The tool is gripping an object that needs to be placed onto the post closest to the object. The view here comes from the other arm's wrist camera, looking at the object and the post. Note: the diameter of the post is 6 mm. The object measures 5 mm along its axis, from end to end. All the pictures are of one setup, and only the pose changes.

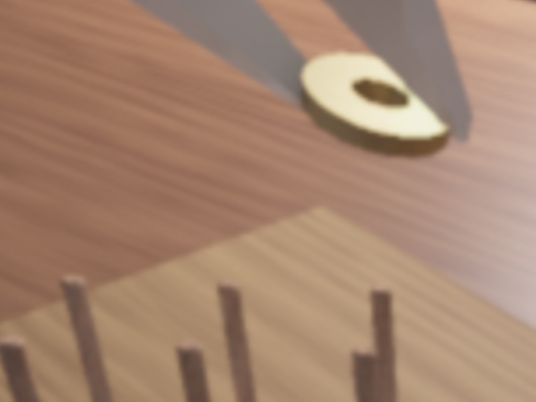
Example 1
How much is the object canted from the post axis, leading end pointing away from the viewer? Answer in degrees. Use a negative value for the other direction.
15

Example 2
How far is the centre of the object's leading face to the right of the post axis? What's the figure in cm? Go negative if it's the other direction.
0.65
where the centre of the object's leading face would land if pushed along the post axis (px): (390, 342)

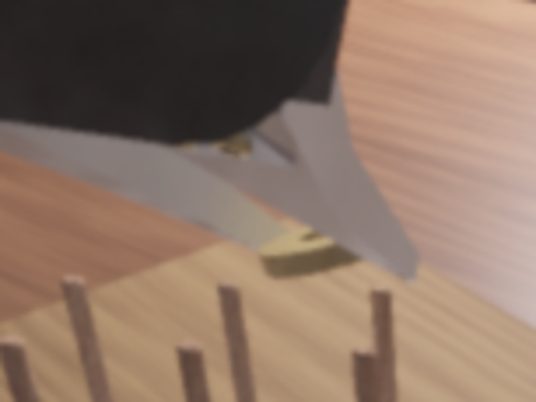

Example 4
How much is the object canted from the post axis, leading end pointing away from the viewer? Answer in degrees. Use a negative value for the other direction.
-8

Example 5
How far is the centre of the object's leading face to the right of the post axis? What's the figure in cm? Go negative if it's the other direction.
-0.50
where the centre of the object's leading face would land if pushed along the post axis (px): (342, 349)

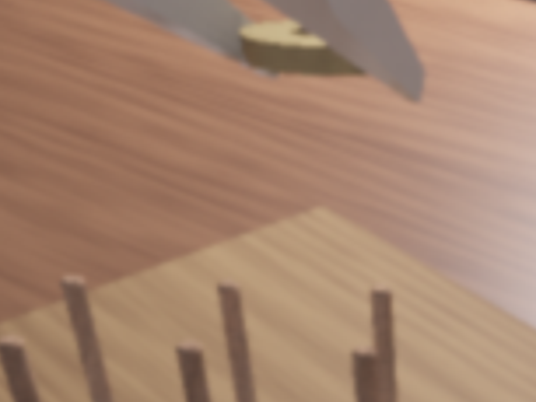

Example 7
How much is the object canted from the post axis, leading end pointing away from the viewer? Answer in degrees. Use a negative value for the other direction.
0

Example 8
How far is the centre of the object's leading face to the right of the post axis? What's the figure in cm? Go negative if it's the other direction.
-0.32
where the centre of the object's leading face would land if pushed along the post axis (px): (349, 349)

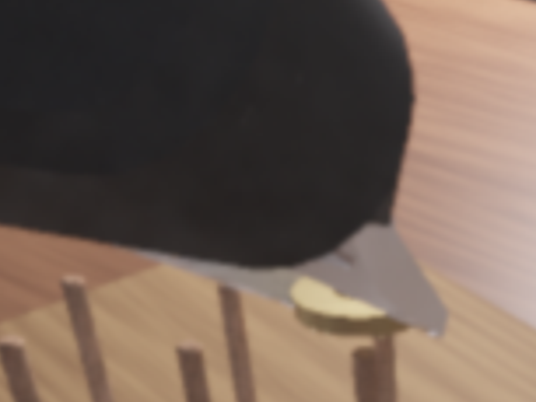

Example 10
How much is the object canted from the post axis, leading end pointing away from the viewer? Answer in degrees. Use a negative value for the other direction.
0

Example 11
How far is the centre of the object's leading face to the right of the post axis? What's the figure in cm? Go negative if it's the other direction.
0.05
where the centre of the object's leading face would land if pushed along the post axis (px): (365, 345)

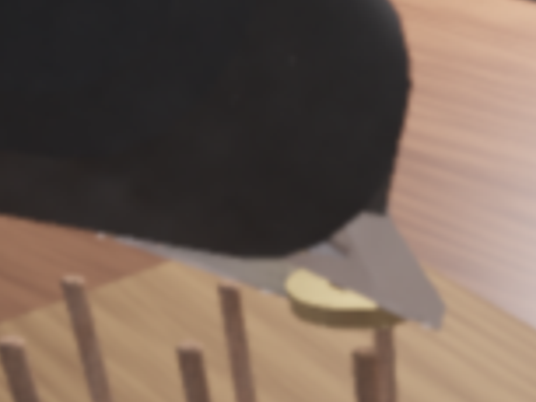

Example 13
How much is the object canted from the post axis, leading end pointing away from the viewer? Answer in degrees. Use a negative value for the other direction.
0

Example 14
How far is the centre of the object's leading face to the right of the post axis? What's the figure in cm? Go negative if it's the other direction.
-0.03
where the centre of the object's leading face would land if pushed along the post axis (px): (362, 348)

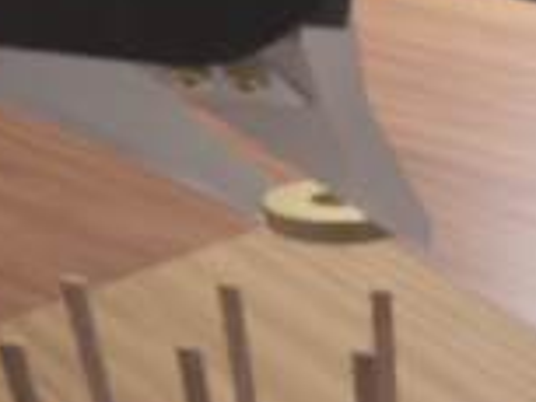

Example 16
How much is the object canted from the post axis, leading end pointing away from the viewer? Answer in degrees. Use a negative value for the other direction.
0

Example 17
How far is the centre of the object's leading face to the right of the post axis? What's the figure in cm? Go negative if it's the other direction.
-0.28
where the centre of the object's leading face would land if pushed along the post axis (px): (351, 348)

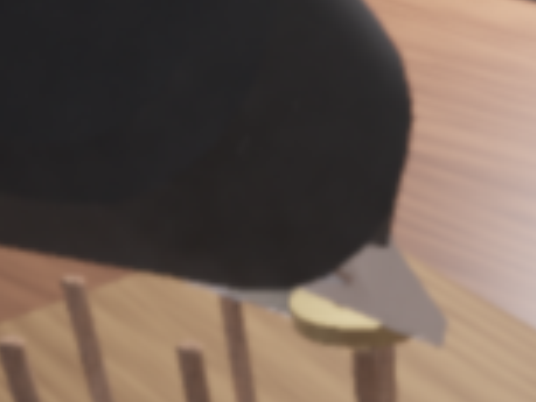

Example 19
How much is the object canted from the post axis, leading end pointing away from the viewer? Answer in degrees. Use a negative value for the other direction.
0

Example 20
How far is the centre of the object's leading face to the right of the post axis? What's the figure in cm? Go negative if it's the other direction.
0.00
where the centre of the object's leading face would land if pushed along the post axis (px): (363, 349)
